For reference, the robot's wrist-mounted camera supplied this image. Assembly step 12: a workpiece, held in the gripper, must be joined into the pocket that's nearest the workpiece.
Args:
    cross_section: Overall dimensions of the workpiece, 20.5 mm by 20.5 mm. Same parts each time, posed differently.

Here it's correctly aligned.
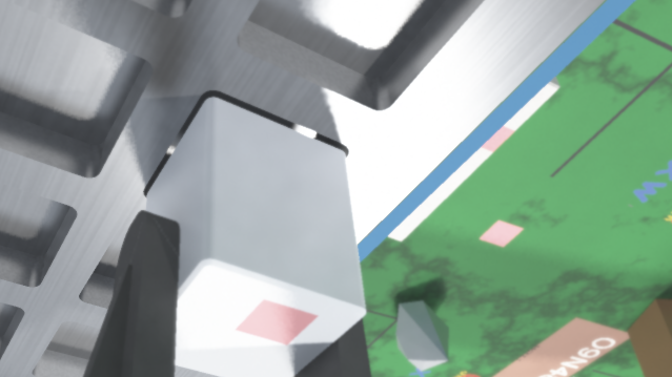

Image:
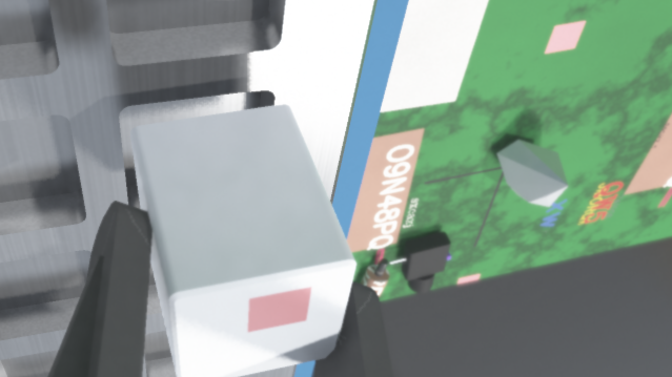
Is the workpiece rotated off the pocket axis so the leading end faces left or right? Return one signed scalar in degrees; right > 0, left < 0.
0.0

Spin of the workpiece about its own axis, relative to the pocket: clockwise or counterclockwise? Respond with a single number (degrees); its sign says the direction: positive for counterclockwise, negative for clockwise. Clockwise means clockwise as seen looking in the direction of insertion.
+1.9

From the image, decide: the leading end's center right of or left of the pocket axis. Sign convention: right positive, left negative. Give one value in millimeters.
+1.3

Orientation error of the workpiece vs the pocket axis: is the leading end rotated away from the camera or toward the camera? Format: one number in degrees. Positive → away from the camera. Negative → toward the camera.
0.0
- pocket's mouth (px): (198, 156)
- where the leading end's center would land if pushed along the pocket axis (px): (200, 131)
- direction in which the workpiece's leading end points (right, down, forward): [-0.25, -0.80, 0.55]

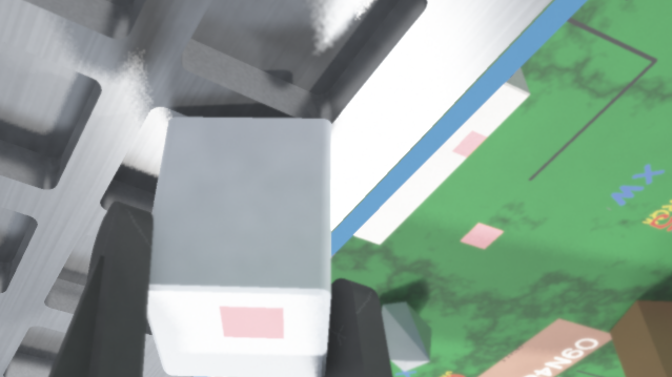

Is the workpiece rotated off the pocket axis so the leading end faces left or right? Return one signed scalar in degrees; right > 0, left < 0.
+4.4

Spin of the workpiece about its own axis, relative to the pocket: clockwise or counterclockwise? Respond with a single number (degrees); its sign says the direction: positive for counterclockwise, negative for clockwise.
+31.4

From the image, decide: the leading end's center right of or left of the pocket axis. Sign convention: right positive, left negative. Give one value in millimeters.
+7.9

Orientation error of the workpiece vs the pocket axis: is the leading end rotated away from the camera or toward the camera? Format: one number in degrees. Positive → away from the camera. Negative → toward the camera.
-3.1
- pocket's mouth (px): (195, 185)
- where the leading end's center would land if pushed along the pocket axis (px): (252, 162)
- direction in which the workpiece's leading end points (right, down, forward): [0.06, -0.83, 0.55]
